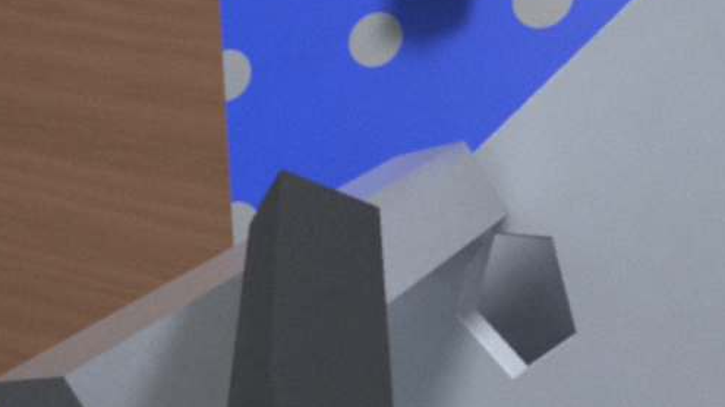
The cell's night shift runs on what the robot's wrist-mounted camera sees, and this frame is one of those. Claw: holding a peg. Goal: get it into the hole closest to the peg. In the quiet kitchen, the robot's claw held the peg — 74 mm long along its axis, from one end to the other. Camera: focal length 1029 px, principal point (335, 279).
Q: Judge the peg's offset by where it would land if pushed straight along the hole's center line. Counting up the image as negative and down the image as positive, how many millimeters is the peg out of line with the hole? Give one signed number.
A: -15.4 mm
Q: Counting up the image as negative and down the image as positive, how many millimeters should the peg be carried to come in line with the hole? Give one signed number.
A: +15.4 mm
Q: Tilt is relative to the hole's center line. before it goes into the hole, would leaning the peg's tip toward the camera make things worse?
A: no
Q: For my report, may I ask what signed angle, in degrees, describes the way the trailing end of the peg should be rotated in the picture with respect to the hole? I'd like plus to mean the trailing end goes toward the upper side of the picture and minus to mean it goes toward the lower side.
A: +16°
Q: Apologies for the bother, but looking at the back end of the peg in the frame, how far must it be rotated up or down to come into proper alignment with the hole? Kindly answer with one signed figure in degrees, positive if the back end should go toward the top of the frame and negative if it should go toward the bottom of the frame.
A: +16°
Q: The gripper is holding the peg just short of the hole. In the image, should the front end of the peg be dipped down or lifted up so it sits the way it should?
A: down
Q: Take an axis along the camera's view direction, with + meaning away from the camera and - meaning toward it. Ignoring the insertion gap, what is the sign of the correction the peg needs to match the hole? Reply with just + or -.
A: -
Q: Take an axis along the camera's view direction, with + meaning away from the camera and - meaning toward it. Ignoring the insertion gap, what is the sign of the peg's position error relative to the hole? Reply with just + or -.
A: +
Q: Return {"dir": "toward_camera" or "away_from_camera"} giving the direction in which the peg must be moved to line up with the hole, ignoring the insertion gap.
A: {"dir": "toward_camera"}
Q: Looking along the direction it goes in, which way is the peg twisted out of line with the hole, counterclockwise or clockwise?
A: It's twisted 9° counterclockwise out of line.
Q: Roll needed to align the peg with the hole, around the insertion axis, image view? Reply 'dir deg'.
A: cw 9
